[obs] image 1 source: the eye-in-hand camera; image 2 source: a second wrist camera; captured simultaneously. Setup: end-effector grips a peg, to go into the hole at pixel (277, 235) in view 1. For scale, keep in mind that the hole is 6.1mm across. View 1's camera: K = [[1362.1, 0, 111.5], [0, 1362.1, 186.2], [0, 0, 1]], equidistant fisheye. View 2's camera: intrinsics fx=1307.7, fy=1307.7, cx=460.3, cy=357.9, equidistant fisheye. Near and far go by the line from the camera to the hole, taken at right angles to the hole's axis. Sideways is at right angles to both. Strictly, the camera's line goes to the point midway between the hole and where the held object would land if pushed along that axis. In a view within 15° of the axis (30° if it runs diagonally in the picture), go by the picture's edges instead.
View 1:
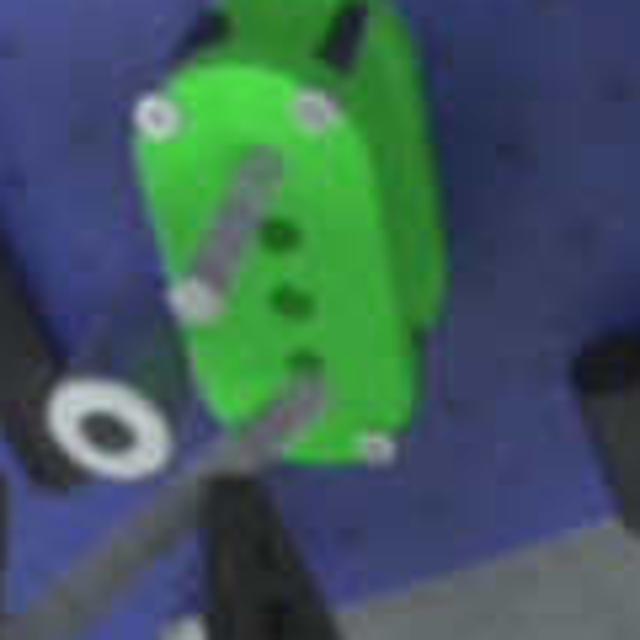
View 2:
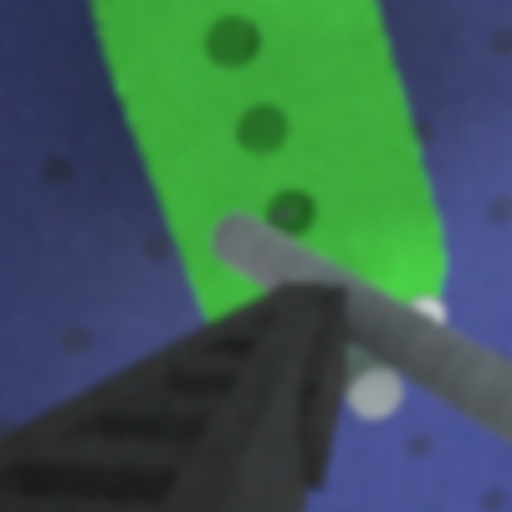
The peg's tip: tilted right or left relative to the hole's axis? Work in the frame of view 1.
Right
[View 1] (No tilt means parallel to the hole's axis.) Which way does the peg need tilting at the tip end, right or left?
Left
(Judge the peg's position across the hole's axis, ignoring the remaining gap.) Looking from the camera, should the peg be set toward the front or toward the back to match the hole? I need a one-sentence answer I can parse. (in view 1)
It should be set toward the front.
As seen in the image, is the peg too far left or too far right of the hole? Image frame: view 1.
Too far right
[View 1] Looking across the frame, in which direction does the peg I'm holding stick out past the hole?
To the right.
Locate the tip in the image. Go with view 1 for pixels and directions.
(308, 391)
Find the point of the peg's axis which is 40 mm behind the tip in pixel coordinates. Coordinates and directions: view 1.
(70, 598)
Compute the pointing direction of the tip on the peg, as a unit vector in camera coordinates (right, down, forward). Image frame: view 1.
[0.66, -0.42, 0.62]
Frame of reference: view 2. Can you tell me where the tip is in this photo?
(235, 237)
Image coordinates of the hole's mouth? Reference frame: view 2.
(290, 213)
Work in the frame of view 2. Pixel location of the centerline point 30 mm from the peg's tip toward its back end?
(421, 349)
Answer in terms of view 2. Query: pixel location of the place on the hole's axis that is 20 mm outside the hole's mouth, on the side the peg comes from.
(329, 277)
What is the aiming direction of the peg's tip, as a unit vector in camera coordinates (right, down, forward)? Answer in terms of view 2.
[-0.64, -0.37, 0.68]
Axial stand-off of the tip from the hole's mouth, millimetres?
20 mm
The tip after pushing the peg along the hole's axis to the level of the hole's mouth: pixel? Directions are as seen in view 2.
(207, 177)
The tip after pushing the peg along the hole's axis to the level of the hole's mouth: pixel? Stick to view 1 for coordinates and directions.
(346, 285)
